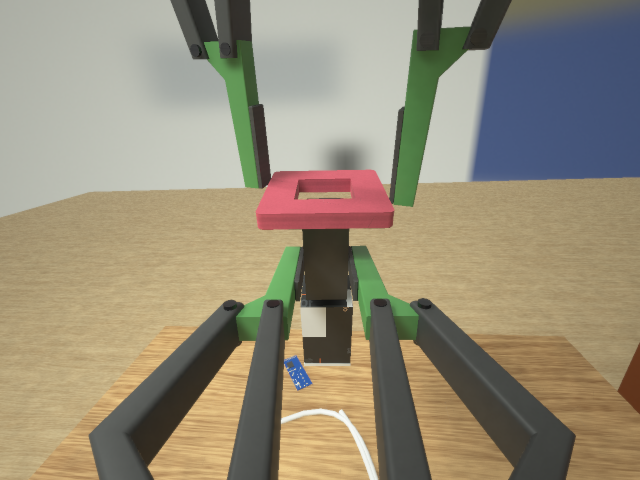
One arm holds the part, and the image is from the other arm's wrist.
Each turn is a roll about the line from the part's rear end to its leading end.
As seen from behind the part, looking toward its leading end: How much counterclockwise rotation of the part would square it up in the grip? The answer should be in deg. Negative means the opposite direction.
-20
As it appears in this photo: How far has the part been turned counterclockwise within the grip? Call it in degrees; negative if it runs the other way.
+20
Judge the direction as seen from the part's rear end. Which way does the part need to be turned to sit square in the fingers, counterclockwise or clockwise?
clockwise
